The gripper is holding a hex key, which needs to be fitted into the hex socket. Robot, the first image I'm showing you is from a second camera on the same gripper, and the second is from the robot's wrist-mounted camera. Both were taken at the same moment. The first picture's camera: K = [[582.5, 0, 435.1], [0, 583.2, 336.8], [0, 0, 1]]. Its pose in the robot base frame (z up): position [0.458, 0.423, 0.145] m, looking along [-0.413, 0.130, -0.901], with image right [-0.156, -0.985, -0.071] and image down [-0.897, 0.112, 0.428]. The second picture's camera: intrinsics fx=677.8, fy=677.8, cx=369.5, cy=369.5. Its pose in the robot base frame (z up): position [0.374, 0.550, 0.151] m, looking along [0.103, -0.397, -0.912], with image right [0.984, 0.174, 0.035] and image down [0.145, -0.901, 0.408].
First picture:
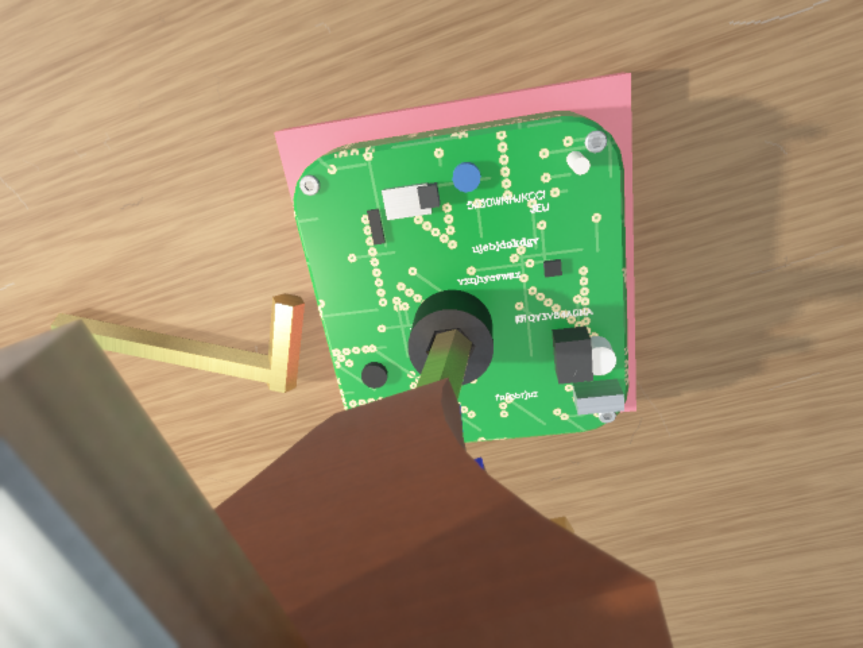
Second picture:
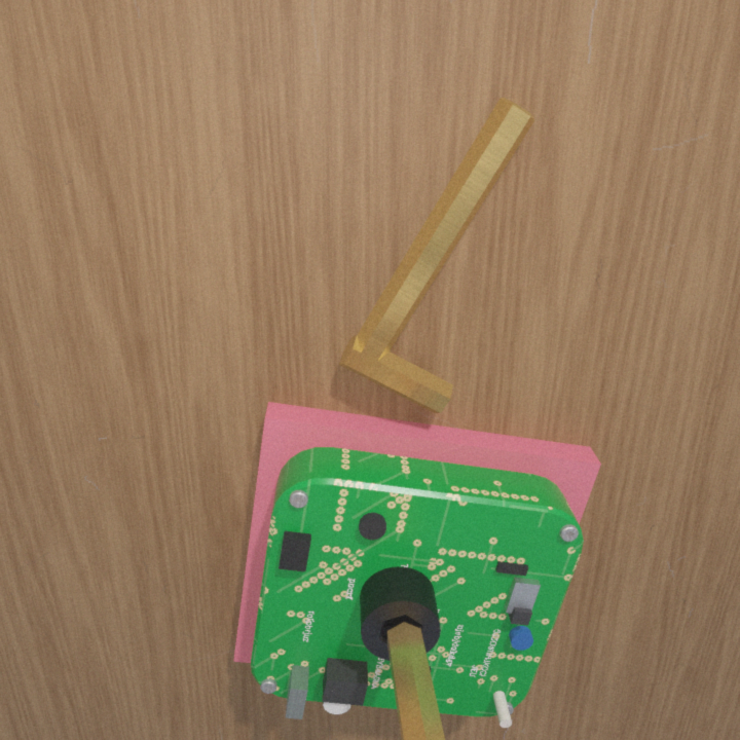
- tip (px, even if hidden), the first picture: (452, 346)
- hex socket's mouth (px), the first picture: (450, 349)
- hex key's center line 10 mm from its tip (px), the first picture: (445, 368)
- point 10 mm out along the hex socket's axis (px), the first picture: (448, 372)
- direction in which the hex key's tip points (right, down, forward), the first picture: [0.16, -0.41, 0.90]
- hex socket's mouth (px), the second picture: (400, 632)
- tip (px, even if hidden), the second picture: (403, 636)
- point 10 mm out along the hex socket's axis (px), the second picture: (404, 668)
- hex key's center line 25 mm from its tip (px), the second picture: (420, 727)
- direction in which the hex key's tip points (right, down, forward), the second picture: [-0.08, -0.33, 0.94]
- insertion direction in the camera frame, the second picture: [-0.04, -0.41, 0.91]
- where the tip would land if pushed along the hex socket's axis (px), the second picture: (403, 634)
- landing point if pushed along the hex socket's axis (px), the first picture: (452, 345)
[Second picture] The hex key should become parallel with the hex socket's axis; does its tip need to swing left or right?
right
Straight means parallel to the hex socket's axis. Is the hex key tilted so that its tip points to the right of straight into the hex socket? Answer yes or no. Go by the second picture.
no
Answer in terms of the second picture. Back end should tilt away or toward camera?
away
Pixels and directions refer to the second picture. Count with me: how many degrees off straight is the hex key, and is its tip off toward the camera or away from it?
4 degrees, away from the camera.
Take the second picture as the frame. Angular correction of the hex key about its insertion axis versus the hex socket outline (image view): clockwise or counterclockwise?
clockwise
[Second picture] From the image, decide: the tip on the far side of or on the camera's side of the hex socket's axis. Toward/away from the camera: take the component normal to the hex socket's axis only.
far side
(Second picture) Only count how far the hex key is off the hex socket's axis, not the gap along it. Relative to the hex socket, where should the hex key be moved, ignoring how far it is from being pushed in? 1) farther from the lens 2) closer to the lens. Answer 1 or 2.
2
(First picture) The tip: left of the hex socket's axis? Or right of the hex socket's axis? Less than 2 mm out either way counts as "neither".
neither
